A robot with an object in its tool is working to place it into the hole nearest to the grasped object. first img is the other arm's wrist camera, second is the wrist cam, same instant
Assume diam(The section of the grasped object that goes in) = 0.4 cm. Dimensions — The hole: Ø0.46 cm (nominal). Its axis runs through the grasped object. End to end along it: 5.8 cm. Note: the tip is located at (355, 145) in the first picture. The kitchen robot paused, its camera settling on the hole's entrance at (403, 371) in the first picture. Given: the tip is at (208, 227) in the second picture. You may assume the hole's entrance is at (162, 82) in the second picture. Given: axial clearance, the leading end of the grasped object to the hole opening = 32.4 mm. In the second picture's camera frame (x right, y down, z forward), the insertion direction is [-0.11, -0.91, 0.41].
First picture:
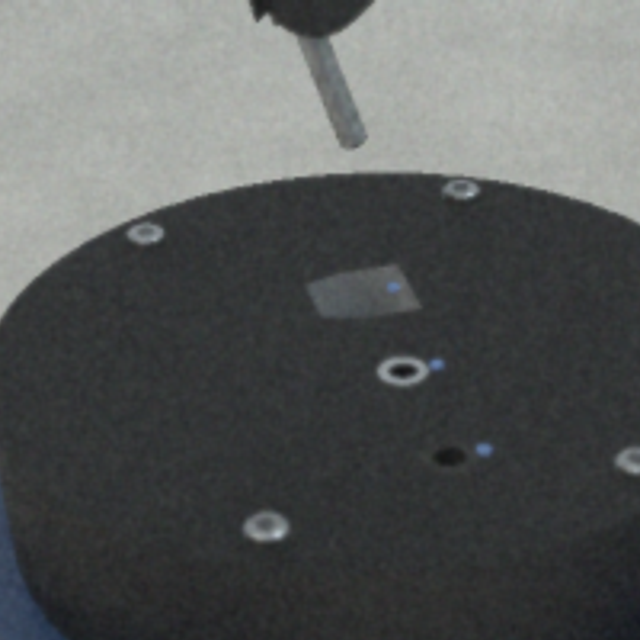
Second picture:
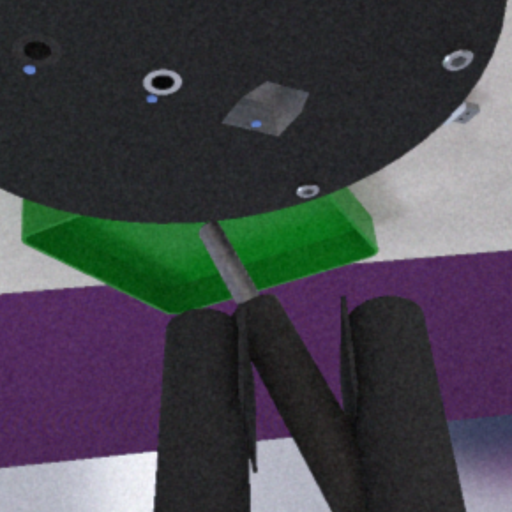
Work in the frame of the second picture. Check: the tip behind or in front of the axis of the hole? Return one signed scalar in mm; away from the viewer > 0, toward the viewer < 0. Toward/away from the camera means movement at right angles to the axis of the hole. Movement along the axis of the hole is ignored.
-1.3
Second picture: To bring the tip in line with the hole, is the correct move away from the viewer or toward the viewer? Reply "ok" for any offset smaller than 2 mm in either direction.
ok
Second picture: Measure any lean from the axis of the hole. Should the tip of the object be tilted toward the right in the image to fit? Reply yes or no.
yes
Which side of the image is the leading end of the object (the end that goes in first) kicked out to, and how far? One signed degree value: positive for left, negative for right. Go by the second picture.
19°
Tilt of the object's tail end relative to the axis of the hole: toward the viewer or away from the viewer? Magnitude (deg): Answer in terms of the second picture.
toward, 9°
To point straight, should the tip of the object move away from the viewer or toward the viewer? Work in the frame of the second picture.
toward
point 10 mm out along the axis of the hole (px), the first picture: (399, 308)
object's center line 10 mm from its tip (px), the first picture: (326, 72)
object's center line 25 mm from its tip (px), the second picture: (274, 345)
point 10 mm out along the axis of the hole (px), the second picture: (166, 125)
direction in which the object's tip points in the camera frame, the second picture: [-0.43, -0.76, 0.49]
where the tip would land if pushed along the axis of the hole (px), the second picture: (192, 75)
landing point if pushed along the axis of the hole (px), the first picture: (369, 360)
